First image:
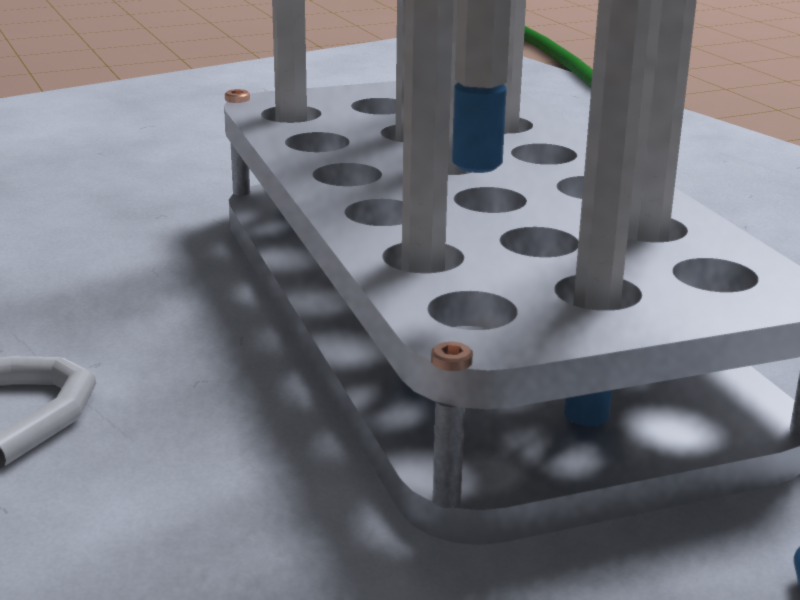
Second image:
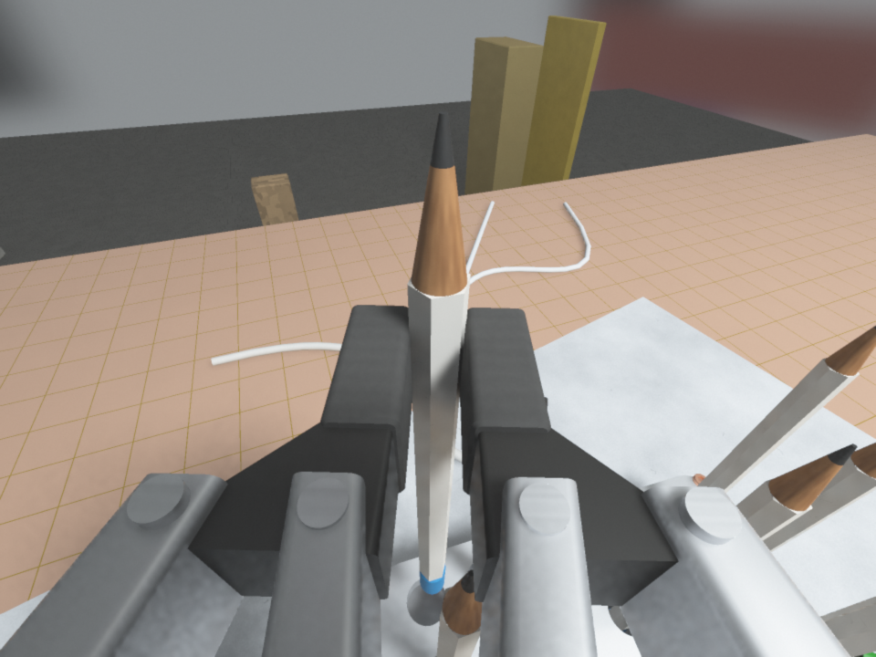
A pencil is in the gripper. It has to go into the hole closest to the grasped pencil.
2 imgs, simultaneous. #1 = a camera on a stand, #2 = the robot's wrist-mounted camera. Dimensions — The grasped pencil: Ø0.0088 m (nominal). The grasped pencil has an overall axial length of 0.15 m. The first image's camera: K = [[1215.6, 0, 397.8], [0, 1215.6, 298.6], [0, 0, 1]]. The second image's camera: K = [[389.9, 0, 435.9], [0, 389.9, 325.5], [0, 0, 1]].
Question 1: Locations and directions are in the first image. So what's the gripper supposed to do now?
It's lined up and straight, so push it straight in.

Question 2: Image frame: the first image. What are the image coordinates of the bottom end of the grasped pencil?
[477, 166]

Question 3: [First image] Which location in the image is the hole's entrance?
[472, 309]

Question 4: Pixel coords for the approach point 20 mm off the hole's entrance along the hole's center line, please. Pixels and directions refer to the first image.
[477, 205]

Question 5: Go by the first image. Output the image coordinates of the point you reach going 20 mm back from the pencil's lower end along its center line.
[481, 51]

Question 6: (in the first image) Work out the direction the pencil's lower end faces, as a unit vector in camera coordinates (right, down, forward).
[-0.01, 0.90, 0.43]

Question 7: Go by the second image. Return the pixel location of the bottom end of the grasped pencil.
[432, 580]

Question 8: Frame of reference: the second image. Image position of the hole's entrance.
[427, 601]

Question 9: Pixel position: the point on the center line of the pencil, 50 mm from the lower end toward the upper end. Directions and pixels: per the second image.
[433, 523]

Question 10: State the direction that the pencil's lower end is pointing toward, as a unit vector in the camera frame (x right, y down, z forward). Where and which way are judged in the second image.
[-0.01, 0.74, 0.67]

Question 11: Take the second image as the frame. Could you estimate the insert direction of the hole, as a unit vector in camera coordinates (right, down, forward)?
[-0.02, 0.74, 0.67]

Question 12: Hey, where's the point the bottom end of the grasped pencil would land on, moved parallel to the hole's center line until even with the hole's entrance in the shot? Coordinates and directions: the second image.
[431, 600]

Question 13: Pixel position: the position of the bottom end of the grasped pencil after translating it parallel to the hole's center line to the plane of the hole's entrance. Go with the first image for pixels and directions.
[471, 305]
